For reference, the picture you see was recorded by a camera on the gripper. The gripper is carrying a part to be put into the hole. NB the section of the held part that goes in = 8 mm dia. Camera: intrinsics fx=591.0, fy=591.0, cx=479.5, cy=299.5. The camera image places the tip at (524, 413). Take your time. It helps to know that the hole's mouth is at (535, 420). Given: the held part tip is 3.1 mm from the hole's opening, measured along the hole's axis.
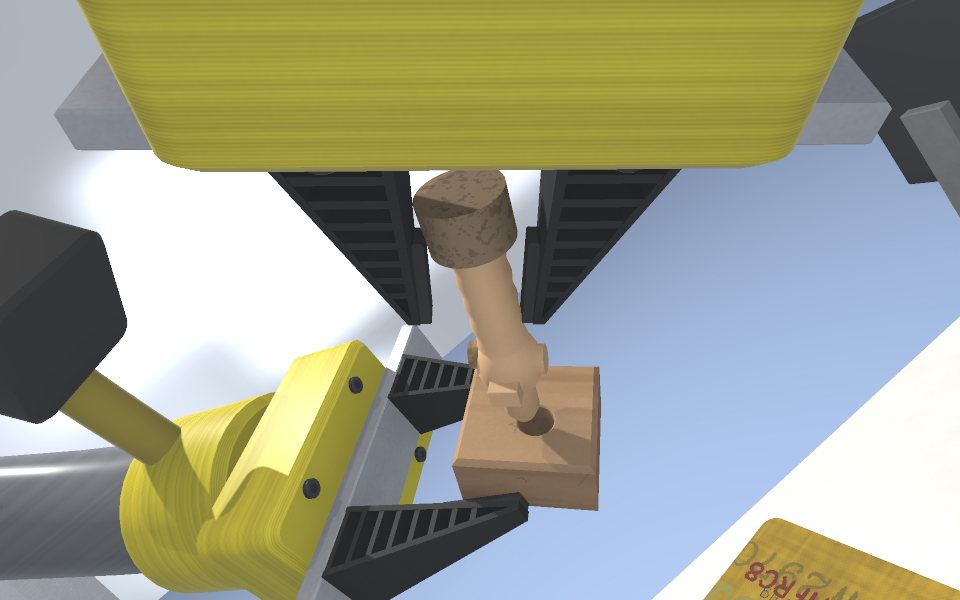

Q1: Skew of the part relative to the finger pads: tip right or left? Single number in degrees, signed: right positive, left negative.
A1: 13
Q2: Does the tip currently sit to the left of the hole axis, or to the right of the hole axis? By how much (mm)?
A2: 2.3 mm left
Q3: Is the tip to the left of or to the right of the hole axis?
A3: left
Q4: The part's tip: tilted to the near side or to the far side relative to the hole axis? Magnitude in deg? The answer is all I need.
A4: 0°
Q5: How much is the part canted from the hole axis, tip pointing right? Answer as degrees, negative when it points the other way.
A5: 4
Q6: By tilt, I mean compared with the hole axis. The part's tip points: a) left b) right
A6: b
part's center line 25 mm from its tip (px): (501, 336)
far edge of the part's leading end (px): (523, 405)
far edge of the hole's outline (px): (533, 406)
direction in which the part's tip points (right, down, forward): [0.23, 0.74, 0.63]
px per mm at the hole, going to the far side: 3.5
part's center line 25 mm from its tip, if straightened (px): (511, 335)
